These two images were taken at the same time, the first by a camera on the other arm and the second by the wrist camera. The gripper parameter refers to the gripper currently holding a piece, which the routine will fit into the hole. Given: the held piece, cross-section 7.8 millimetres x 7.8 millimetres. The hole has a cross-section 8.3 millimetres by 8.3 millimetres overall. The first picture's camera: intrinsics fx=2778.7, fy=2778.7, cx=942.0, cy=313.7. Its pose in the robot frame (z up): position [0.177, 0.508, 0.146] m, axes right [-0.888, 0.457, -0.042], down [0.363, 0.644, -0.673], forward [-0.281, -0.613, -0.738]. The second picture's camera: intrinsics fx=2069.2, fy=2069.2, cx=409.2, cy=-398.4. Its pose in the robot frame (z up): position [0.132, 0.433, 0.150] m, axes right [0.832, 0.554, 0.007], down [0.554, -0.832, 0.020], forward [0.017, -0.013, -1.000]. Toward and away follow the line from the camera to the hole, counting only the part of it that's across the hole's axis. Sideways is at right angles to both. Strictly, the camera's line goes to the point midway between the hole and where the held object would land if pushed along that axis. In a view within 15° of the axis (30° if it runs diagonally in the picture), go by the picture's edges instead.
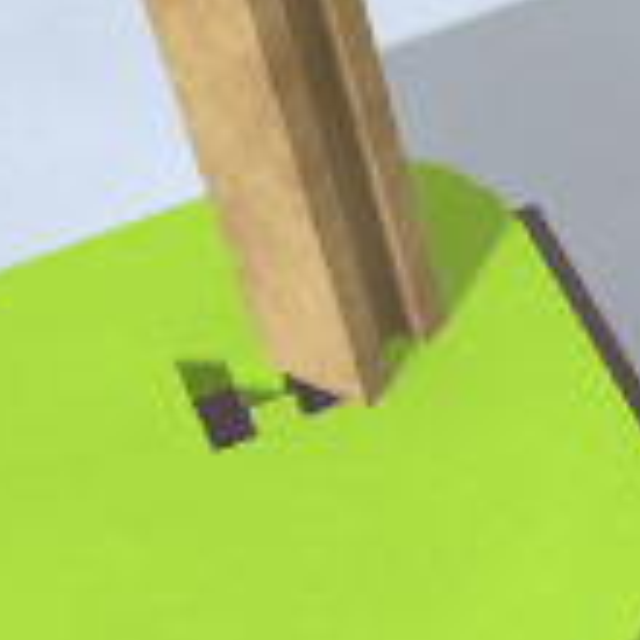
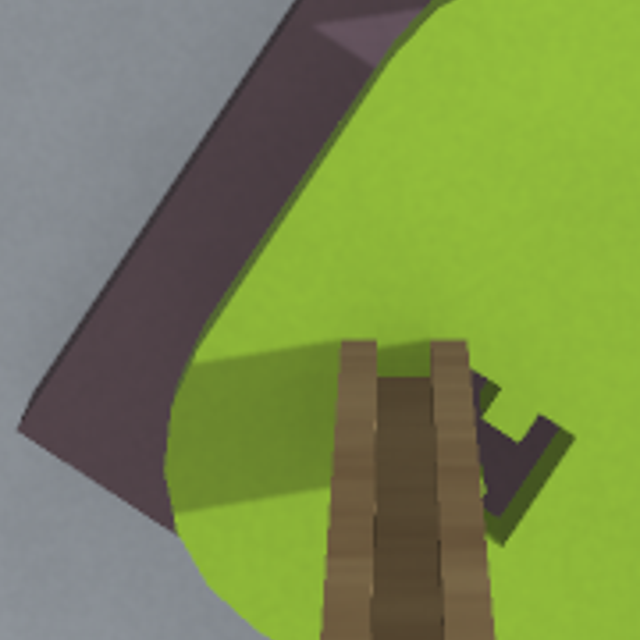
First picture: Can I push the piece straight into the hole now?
Not yet. Roll the piece 34 deg clockwise, as seen from its tail end. Shift the piece 6 mm left. Then guide it straight in.
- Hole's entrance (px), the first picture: [260, 379]
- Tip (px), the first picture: [356, 342]
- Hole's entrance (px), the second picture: [483, 456]
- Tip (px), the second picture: [404, 402]
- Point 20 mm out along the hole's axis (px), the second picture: [500, 621]
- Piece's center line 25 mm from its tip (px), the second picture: [406, 607]
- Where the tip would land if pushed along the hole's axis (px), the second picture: [404, 401]
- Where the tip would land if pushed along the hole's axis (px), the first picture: [356, 344]

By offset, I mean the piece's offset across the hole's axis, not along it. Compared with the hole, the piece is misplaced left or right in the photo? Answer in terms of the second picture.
Left

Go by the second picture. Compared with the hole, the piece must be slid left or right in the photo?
Right

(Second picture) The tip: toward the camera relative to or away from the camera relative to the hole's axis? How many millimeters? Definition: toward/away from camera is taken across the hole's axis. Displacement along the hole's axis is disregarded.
Toward, 4 mm

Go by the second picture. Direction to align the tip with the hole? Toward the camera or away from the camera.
Away
